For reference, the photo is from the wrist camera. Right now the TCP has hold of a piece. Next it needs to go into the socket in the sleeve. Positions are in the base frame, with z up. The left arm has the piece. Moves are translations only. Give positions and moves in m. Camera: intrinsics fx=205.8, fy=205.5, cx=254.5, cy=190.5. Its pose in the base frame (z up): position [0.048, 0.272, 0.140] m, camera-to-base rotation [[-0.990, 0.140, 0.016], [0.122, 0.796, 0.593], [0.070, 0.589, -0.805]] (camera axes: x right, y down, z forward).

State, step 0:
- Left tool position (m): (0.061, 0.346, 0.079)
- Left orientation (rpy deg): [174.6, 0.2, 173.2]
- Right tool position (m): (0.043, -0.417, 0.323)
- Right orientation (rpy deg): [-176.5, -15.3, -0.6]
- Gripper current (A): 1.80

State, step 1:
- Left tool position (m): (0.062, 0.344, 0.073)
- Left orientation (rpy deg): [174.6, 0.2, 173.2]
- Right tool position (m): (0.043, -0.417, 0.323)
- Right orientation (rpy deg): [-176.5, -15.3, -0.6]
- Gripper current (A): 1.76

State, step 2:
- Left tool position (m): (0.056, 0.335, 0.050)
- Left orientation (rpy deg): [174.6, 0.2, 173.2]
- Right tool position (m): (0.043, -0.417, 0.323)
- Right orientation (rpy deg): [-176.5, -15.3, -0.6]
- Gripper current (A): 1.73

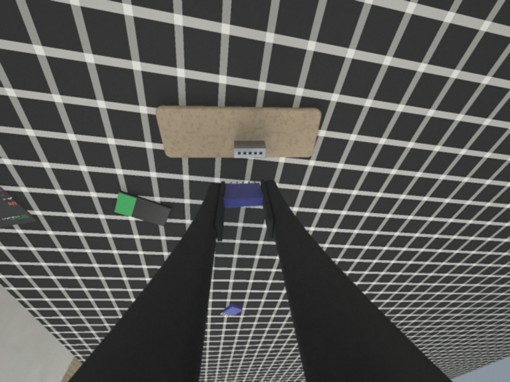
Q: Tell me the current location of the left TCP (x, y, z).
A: (0.056, 0.335, 0.050)
